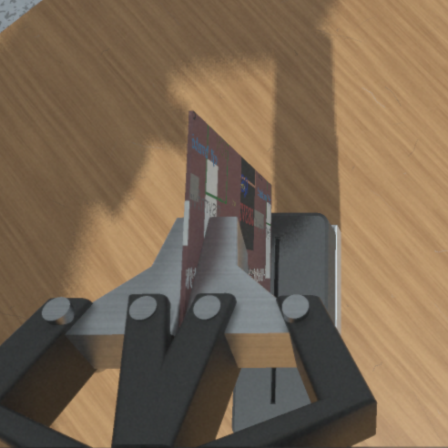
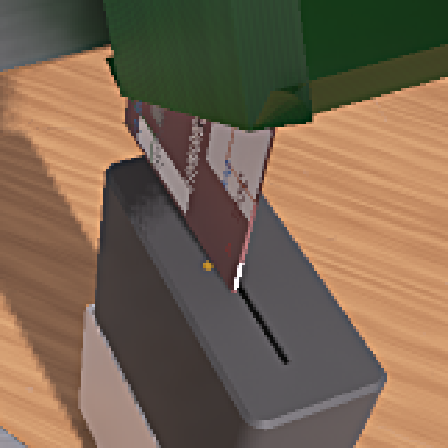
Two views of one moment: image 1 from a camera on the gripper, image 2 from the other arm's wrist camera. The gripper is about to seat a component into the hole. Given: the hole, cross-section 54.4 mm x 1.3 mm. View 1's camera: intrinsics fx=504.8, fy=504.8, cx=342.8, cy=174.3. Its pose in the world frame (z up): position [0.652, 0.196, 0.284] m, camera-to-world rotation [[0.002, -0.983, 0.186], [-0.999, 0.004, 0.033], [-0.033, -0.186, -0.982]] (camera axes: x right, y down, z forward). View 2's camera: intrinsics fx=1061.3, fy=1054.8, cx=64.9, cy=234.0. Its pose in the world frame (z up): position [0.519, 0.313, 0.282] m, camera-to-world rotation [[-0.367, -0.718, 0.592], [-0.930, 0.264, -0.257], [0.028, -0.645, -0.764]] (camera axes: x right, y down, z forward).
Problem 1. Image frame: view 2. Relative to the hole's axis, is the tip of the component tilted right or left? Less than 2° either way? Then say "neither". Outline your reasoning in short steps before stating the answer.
Tip at (176, 202)
20 mm back along its center line: (186, 139)
If it were straight, that would be at (186, 139)
The difference has a component of 0.1 px left
At about 4.84 px/mm, that's 0.1 / 4.84 = 0.0 mm
Its back end leans asin(0.0 / 20) = 0° that way
=> neither
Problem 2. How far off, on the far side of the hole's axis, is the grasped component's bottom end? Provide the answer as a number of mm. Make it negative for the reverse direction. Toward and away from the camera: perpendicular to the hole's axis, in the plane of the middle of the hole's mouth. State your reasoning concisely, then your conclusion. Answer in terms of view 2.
Tip at (176, 202), hole at (224, 261)
Gap along the axis ≈ 0.2 mm
Pushed straight in, it lands at (176, 203)
Its miss has a component of 48.6 px to the far side
Scale that way ≈ 3.45 px/mm
Offset = 48.6 / 3.45 = 14.1 mm
=> 14.1
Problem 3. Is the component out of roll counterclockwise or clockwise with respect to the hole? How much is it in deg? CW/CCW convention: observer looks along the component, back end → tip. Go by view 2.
Counterclockwise, 1°
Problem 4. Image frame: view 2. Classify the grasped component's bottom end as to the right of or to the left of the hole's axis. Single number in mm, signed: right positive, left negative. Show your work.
Tip at (176, 202), hole at (224, 261)
Gap along the axis ≈ 0.2 mm
Pushed straight in, it lands at (176, 203)
Its miss has a component of 58.0 px left
Scale that way ≈ 4.64 px/mm
Offset = 58.0 / 4.64 = 12.5 mm
=> -12.5
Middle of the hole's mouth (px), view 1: (274, 317)
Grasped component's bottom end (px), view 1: (269, 262)
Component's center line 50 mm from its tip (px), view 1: (233, 258)
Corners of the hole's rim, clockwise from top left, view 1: (275, 240), (278, 240), (274, 399), (270, 399)
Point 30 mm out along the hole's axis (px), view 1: (257, 327)
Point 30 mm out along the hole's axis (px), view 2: (246, 164)
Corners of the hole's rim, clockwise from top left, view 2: (168, 178), (174, 177), (287, 357), (281, 359)
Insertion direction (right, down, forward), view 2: [-0.03, 0.64, 0.76]
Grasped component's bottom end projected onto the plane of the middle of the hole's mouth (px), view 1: (269, 262)
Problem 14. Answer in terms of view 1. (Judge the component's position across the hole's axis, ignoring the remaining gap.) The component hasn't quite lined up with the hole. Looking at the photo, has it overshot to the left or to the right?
It has overshot to the left.
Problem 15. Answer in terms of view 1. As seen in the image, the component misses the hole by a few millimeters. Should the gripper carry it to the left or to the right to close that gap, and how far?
To the right, 2.3 mm
